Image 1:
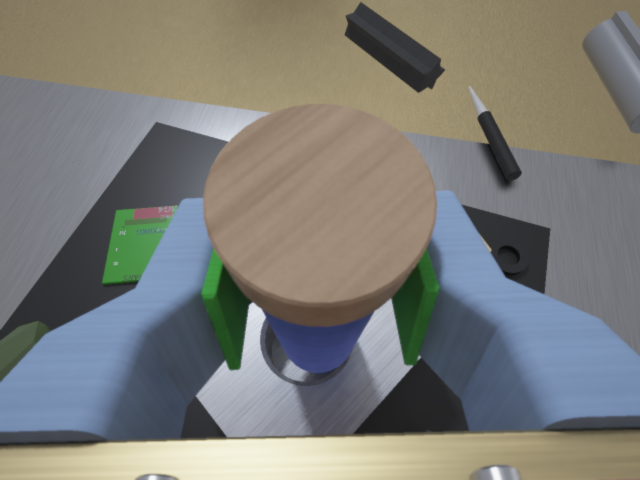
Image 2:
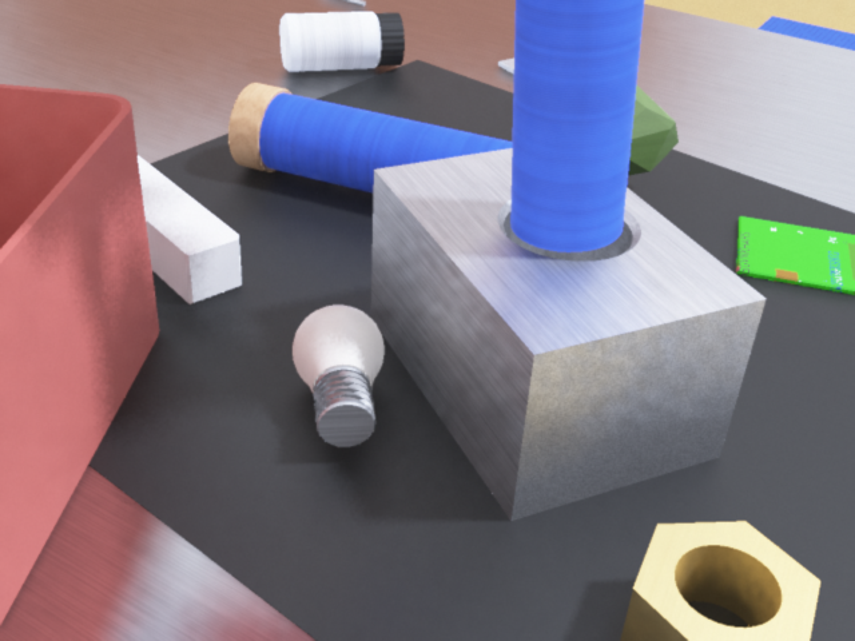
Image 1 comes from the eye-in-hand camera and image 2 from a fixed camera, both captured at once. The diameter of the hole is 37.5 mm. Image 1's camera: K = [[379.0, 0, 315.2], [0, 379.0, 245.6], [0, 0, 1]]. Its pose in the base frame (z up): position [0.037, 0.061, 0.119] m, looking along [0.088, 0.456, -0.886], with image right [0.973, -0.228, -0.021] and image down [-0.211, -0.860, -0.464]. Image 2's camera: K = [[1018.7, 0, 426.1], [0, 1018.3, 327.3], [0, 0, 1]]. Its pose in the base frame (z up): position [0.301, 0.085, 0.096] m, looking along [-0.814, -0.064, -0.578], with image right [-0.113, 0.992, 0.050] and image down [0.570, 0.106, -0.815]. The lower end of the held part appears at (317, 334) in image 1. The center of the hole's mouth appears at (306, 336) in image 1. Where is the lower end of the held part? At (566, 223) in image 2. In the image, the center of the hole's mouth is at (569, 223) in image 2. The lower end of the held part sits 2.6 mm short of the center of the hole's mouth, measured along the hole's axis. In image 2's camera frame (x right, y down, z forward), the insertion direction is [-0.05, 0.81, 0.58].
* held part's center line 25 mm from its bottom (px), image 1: (317, 322)
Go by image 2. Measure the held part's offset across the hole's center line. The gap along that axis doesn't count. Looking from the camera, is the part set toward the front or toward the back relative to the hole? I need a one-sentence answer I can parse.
It is set toward the front.
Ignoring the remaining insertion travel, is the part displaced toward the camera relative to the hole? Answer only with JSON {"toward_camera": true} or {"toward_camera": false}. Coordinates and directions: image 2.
{"toward_camera": true}
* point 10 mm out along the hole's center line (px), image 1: (305, 330)
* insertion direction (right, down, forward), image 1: [0.02, 0.46, 0.89]
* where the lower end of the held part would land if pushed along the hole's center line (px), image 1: (317, 336)
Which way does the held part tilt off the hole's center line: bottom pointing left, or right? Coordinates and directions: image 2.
right
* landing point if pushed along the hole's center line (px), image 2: (565, 231)
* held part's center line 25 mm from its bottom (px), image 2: (571, 142)
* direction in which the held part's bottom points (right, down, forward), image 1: [0.00, 0.40, 0.92]
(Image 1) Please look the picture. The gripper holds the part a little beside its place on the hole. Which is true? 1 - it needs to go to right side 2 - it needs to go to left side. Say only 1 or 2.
2
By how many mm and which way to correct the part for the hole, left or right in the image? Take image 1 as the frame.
5 mm left
